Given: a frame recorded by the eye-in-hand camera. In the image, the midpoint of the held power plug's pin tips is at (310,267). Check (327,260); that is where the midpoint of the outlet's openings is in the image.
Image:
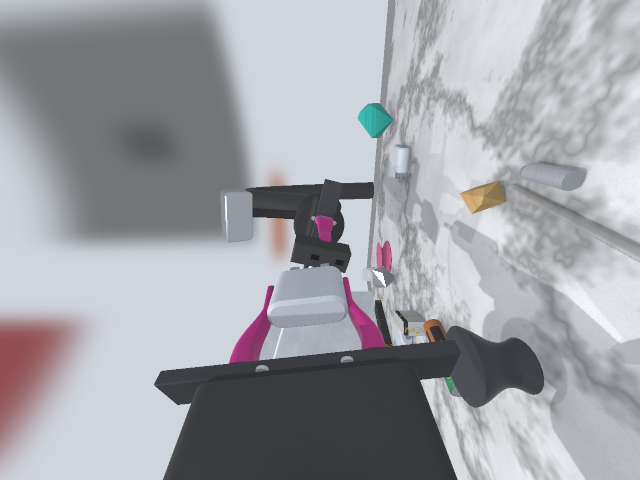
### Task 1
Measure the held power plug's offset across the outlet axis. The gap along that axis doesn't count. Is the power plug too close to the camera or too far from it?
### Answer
Too close
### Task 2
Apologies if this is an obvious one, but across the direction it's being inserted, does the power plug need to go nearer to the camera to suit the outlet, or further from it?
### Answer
further
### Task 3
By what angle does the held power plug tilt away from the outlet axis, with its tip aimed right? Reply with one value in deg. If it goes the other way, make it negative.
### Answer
0
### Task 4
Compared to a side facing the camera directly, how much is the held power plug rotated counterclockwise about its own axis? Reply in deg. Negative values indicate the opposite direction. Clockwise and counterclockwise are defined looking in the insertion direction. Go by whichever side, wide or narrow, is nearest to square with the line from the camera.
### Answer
11
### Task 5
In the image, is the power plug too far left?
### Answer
Yes
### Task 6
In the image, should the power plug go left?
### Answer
No
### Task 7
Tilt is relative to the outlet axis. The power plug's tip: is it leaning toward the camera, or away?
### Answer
away
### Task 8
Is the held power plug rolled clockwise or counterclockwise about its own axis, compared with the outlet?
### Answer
counterclockwise
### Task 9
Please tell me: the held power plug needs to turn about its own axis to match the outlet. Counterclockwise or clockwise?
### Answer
clockwise
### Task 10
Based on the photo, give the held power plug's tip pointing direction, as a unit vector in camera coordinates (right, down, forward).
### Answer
[-0.02, -0.36, 0.93]
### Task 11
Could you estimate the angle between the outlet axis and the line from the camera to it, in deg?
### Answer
29°
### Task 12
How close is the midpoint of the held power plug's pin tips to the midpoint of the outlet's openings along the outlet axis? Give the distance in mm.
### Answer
27 mm
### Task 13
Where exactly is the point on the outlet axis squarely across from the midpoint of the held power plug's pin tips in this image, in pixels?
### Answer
(328,277)
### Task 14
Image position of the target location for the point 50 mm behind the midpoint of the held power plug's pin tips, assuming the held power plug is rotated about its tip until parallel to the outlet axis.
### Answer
(307,316)
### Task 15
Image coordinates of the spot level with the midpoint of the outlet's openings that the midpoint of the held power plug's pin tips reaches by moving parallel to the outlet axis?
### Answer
(311,250)
